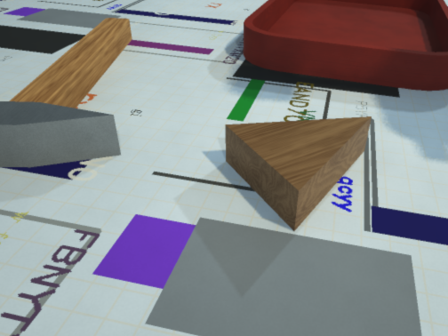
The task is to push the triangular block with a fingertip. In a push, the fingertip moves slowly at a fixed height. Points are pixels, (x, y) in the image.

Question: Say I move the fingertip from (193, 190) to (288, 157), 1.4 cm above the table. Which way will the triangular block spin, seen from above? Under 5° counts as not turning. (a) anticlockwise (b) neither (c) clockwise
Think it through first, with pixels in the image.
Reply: In the image, it goes mostly right.
The center of mass is at (298, 158).
The push's line passes through the center of mass.
Pushing right, through the center of mass, slides it with almost no turn.
Answer: b
